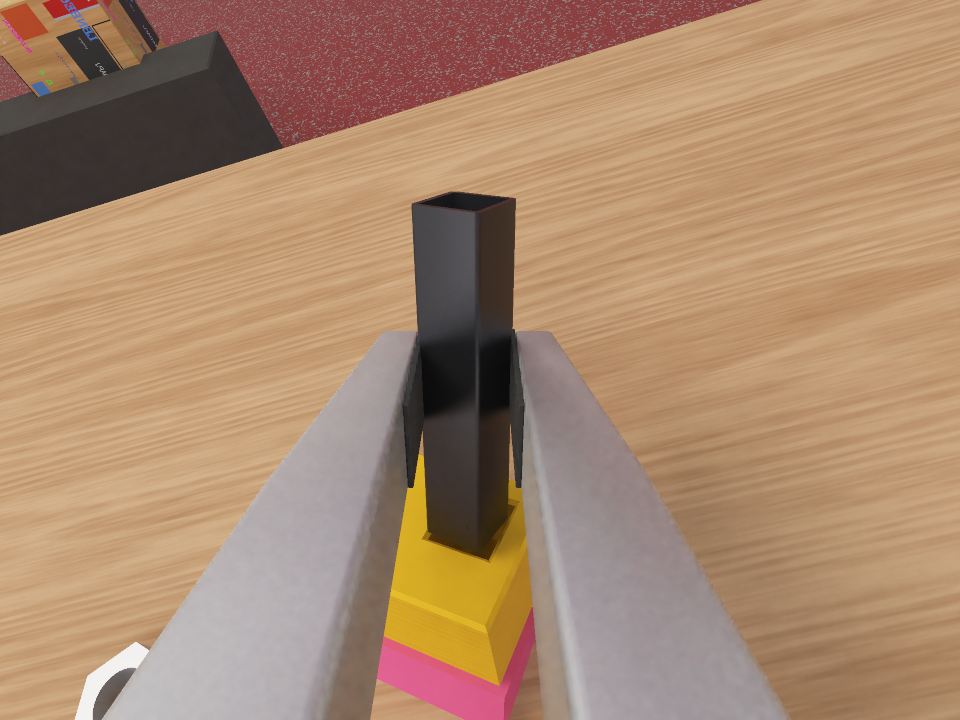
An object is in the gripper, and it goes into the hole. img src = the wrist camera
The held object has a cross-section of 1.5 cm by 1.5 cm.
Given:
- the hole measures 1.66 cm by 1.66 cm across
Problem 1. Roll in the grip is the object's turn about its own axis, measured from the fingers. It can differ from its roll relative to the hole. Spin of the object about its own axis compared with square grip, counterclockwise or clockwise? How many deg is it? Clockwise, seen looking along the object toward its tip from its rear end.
clockwise, 30°
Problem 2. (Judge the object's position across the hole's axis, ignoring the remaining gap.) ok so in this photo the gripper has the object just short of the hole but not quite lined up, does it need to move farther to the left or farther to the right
farther to the right
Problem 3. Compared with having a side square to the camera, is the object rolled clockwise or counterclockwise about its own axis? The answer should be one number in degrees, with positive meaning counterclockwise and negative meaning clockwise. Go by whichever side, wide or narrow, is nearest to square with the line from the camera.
-31
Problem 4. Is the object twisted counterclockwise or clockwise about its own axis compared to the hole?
clockwise
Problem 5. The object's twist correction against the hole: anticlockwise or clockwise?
The twist correction is anticlockwise.
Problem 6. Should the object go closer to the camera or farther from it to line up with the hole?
Farther
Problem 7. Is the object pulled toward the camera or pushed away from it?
pulled
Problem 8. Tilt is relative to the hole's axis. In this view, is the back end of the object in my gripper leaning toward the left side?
No
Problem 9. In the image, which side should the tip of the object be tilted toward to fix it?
Right
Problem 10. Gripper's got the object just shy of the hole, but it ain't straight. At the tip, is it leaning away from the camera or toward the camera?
Toward
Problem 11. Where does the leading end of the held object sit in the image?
(468, 523)
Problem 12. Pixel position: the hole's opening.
(471, 520)
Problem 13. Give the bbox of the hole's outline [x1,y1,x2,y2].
[427, 486, 514, 557]
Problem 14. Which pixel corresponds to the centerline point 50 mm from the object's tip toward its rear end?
(466, 336)
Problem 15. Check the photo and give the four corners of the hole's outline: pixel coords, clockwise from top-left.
(457, 486), (514, 503), (488, 557), (427, 536)
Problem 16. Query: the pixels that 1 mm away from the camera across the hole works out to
3.3
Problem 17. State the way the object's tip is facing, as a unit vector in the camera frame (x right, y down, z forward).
[0.00, 0.90, 0.44]
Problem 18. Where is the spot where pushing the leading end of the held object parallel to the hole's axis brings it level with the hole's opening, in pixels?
(469, 528)
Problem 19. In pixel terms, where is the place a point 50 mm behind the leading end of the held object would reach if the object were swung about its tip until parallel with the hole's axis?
(434, 367)
